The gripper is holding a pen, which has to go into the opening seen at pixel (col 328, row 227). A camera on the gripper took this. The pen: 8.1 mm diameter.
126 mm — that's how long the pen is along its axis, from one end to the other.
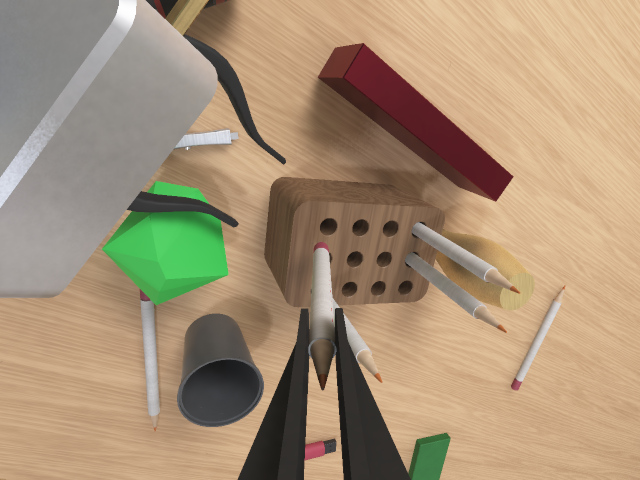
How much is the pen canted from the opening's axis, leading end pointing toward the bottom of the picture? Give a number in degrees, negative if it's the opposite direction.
8

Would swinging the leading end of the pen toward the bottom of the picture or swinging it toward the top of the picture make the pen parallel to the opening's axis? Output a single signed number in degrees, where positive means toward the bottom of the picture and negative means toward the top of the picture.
-8

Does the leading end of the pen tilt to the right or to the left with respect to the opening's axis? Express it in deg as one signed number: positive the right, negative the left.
18

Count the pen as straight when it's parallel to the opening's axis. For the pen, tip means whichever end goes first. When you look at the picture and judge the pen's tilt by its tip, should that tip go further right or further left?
The tip should go further left.

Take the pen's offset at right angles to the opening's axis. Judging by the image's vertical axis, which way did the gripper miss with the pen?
Down

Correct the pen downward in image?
No

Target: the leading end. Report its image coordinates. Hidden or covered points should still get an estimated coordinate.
[321, 248]

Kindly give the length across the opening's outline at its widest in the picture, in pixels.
18

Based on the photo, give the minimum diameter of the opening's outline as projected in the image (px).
16

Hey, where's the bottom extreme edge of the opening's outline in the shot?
[328, 235]

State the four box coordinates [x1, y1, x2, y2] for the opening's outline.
[320, 218, 337, 235]

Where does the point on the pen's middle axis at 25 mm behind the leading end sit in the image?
[321, 262]

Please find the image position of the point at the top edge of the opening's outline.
[328, 218]

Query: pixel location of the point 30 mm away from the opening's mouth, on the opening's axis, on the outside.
[348, 246]

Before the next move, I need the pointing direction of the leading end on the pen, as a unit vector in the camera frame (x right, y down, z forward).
[-0.02, -0.27, 0.96]

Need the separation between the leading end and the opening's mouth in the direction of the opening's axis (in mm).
11.8

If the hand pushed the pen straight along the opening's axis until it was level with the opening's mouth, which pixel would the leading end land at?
[314, 241]
